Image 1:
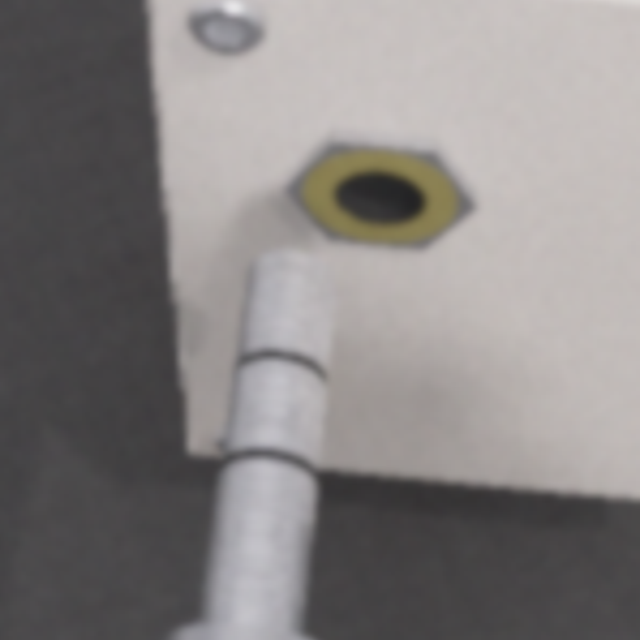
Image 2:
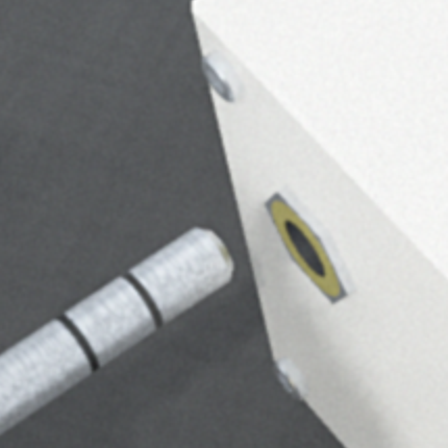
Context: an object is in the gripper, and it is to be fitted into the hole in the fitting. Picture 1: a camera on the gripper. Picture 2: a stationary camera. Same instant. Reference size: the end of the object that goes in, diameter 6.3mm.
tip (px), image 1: (293, 266)
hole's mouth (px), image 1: (380, 198)
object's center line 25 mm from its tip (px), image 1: (255, 587)
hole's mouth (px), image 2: (305, 248)
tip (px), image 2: (219, 249)
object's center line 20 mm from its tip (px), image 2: (50, 361)
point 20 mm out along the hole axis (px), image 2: (137, 360)
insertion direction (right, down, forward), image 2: [0.77, -0.52, 0.37]
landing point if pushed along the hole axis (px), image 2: (273, 213)
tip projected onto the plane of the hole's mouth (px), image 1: (304, 191)
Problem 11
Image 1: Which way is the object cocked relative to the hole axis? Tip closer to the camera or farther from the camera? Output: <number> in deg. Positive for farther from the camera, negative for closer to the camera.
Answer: 1.7
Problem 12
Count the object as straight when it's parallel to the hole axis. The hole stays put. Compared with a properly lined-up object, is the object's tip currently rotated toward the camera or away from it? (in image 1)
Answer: The tip is rotated 1.7° away from the camera.
